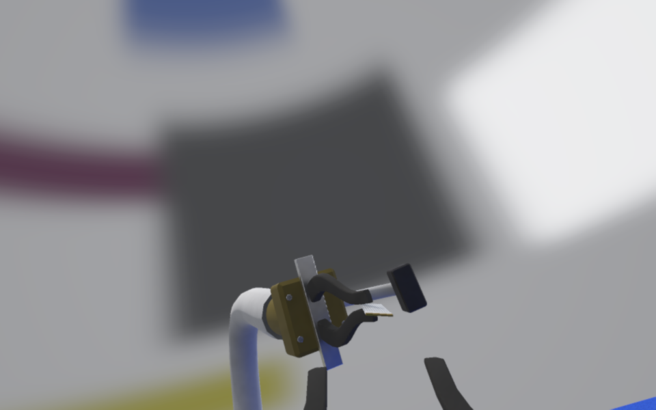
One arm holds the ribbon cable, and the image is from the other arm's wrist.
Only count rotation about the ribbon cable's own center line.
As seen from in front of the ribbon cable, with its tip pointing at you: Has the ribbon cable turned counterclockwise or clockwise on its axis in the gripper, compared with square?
clockwise
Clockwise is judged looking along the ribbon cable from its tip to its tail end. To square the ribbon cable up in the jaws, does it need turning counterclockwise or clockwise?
counterclockwise
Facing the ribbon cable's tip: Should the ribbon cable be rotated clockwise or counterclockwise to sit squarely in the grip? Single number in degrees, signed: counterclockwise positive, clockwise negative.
19
